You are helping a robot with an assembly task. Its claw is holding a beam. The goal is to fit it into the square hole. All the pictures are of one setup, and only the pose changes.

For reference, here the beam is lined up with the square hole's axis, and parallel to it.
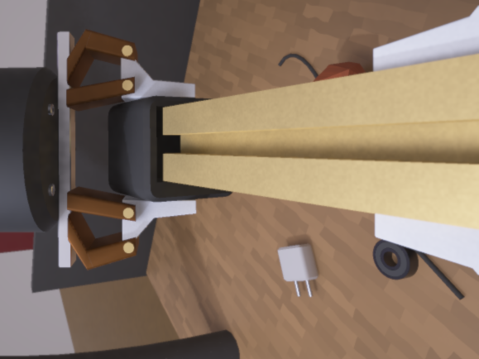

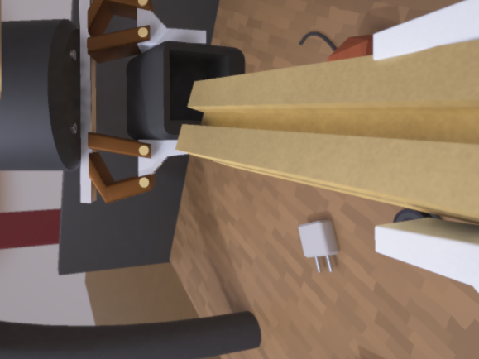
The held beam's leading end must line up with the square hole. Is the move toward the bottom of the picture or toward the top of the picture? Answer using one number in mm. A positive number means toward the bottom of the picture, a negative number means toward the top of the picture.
-18.4
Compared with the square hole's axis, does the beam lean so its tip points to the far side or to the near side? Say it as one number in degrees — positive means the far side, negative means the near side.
+3.6
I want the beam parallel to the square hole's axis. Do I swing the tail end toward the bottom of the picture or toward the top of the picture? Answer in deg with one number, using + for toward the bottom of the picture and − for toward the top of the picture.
-3.9
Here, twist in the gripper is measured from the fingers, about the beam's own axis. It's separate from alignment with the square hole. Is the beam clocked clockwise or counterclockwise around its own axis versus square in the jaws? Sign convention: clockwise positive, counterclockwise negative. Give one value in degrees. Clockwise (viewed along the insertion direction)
+16.0
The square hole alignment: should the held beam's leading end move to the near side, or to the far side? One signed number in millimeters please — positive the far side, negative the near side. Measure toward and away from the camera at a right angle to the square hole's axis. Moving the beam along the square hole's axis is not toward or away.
+4.2
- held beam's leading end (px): [214, 125]
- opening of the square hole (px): [200, 86]

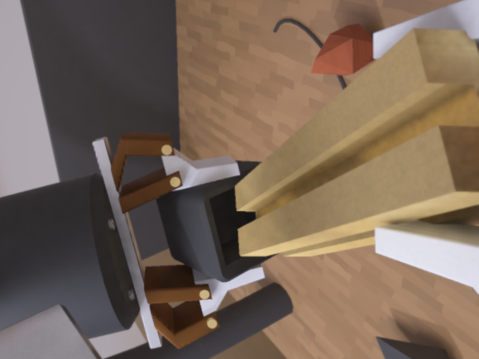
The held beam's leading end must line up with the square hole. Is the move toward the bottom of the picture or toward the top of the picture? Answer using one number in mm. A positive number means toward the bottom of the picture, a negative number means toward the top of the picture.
+2.2
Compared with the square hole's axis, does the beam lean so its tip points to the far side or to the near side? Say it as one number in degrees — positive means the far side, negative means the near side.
+26.3
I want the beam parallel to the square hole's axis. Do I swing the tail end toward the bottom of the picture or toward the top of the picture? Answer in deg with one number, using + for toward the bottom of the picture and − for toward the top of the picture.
+13.5
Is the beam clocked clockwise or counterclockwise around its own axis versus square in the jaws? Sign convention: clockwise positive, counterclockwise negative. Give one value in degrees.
+2.3
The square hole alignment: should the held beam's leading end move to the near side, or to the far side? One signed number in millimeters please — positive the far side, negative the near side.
-3.5
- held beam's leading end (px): [271, 220]
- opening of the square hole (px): [244, 219]

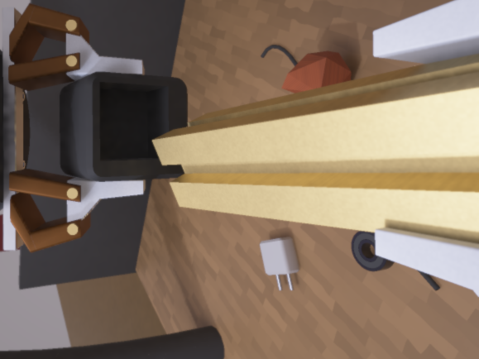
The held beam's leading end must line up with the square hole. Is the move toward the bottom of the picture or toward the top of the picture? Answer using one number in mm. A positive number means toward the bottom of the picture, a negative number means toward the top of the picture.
-16.0
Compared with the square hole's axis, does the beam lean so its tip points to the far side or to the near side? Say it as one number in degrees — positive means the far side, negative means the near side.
-0.3
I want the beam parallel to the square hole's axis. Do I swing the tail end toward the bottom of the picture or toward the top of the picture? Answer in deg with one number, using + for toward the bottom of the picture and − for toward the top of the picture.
+3.5
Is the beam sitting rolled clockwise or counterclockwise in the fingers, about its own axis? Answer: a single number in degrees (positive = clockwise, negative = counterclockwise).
-23.0
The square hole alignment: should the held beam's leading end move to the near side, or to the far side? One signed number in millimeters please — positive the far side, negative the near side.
-22.5
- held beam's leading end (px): [193, 158]
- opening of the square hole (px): [135, 122]

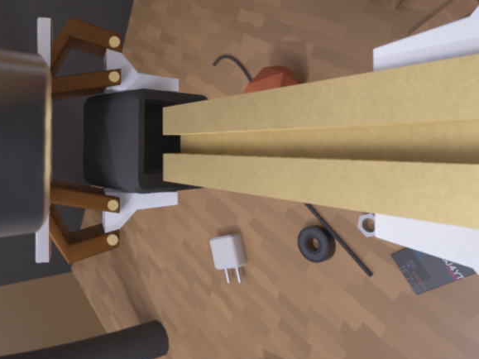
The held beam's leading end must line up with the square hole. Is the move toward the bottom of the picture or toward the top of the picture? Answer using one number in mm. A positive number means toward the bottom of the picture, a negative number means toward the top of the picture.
-2.9
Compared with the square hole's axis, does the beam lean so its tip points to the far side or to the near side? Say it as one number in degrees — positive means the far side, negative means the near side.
+12.0
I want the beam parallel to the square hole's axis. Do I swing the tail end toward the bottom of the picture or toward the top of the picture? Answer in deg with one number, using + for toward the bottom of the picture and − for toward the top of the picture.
+1.0
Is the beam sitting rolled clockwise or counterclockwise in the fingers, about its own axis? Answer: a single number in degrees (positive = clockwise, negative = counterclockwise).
0.0
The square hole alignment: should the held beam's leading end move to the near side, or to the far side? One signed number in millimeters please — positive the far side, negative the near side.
-1.7
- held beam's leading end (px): [193, 143]
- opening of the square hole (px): [172, 137]

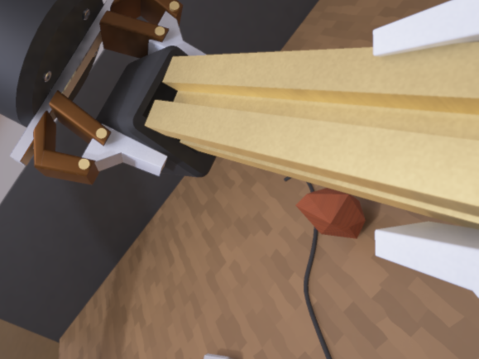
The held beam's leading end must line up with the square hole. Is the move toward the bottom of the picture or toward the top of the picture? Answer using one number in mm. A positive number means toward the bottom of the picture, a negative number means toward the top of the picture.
-0.4
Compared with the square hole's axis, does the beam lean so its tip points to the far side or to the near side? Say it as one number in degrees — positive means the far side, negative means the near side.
-1.2
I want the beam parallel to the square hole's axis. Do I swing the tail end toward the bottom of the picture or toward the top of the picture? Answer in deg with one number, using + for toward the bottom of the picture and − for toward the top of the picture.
-9.6
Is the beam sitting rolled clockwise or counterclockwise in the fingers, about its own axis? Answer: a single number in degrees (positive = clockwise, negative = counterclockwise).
+21.0
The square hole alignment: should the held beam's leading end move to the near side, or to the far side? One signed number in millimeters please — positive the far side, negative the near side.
+5.5
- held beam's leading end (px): [186, 105]
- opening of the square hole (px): [186, 104]

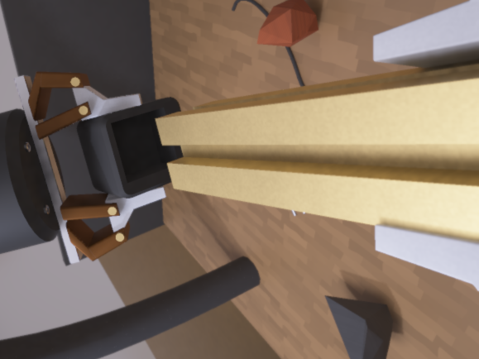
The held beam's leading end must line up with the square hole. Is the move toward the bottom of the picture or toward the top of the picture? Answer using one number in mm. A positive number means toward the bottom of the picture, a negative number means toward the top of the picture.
+0.2
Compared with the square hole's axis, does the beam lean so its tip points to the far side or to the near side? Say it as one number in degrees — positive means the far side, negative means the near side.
0.0
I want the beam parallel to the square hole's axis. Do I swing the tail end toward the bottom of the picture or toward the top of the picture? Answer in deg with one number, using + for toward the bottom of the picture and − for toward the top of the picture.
0.0
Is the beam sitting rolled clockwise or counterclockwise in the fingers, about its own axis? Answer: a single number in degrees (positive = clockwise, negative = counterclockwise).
-16.3
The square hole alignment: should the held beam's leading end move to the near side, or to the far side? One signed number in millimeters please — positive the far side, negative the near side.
-0.2
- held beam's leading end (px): [193, 143]
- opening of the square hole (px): [146, 144]
